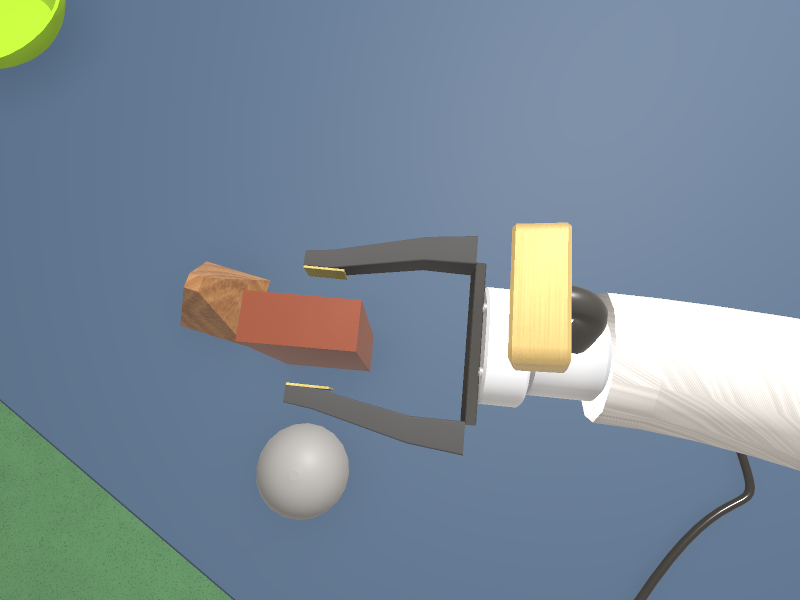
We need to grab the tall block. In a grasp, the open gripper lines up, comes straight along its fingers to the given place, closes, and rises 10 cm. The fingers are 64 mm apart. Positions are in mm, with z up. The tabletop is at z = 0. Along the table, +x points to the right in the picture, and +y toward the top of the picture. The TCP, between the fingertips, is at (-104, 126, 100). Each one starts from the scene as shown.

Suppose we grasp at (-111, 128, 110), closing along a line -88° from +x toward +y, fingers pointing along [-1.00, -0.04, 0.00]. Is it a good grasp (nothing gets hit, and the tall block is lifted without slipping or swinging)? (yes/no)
yes

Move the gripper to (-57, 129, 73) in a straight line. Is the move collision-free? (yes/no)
yes

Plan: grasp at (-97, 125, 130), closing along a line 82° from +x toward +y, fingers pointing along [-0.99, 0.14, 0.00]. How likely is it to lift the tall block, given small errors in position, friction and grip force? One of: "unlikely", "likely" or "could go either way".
could go either way
